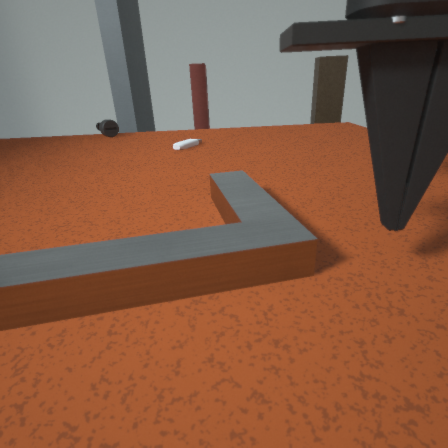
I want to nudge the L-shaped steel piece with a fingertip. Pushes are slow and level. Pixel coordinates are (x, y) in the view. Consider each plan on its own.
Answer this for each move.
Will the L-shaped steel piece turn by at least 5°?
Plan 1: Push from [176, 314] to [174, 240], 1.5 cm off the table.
Yes.
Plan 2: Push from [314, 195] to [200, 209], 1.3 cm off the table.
Yes.
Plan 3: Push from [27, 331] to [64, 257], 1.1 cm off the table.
Yes.
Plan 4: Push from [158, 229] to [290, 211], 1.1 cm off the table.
Yes.
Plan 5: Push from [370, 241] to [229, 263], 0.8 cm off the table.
Yes.
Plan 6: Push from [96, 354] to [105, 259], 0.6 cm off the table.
Yes.
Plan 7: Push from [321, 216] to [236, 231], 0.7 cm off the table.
No.
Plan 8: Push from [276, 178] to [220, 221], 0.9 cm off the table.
Yes.
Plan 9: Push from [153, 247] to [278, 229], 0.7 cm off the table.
No.
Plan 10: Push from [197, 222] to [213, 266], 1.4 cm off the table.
No.
